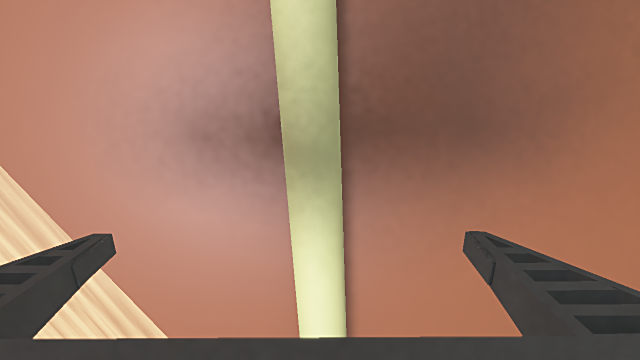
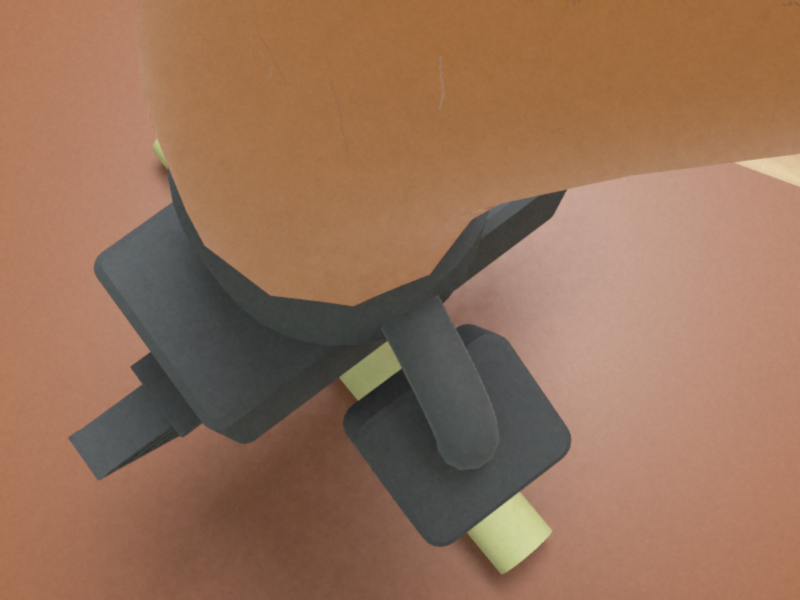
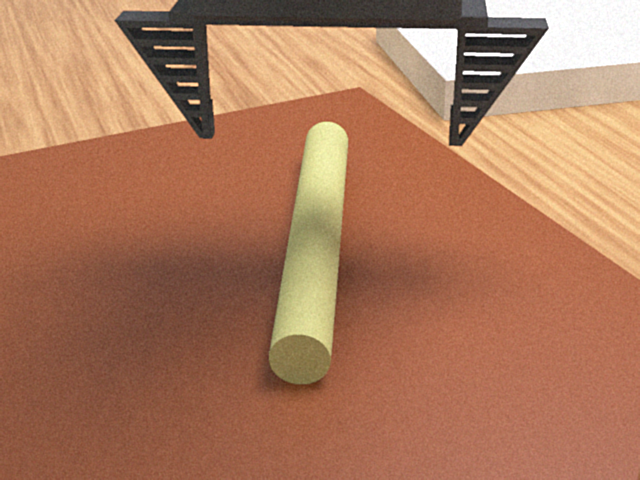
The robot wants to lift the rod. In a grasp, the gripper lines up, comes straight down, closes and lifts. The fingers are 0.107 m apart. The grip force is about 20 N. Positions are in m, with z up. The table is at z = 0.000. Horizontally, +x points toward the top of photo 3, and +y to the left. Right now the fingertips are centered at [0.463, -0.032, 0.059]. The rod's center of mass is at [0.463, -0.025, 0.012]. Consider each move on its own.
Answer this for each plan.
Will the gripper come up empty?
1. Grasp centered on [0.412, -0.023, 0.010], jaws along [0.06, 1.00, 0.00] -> No.
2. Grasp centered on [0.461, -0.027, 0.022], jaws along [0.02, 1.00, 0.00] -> Yes.
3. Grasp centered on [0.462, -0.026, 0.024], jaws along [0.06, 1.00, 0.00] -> Yes.
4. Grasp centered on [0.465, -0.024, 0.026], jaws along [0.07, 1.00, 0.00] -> Yes.
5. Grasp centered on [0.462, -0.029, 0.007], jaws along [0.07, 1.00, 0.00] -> No.
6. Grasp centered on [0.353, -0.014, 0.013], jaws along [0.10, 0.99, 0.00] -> Yes.
